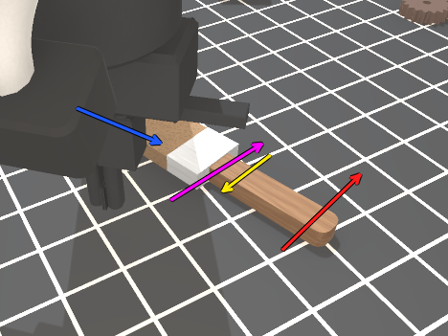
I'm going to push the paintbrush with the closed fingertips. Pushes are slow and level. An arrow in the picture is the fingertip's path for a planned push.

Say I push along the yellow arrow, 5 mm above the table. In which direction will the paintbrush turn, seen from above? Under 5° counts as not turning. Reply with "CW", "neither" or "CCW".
CW
